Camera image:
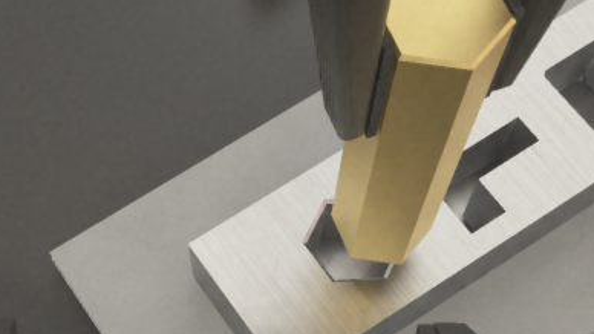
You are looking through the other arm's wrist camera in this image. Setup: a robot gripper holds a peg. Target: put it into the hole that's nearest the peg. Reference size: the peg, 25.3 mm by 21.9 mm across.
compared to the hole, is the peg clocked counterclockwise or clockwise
clockwise
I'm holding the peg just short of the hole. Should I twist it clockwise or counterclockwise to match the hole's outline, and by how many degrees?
Counterclockwise, 13 degrees.
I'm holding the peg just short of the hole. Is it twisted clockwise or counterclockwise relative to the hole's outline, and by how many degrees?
Clockwise, 13 degrees.
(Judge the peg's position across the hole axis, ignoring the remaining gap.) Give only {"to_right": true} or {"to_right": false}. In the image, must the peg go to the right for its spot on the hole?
{"to_right": false}
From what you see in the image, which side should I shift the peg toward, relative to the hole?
The left
